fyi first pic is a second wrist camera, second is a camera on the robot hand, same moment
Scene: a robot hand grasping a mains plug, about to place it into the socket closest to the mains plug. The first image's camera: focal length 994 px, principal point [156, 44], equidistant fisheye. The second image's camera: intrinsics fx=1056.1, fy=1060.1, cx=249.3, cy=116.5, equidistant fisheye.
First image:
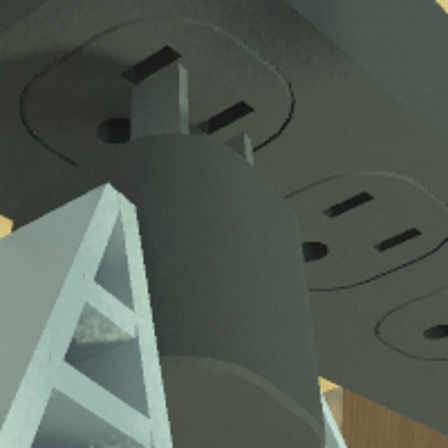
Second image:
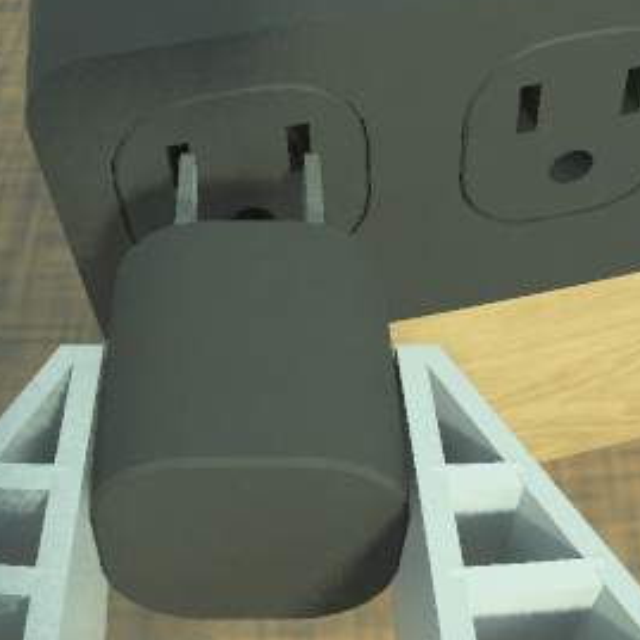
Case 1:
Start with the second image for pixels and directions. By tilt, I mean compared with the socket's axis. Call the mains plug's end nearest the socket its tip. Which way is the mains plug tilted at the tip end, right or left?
Right

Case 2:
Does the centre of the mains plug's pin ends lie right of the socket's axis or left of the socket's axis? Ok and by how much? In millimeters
0 mm

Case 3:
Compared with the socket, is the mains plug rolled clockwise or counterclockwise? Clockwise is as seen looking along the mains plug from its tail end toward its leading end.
clockwise

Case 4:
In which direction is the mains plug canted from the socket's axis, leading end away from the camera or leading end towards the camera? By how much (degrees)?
7° away
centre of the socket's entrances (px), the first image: [156, 111]
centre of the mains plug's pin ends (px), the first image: [156, 132]
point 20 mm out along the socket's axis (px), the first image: [153, 260]
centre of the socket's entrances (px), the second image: [245, 190]
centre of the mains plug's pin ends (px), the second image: [249, 211]
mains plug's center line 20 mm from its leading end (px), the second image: [249, 355]
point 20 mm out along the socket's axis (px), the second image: [271, 341]
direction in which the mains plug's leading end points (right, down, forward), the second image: [0.00, -0.61, 0.79]
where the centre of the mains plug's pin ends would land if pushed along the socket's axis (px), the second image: [246, 190]
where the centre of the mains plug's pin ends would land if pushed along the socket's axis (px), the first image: [156, 111]
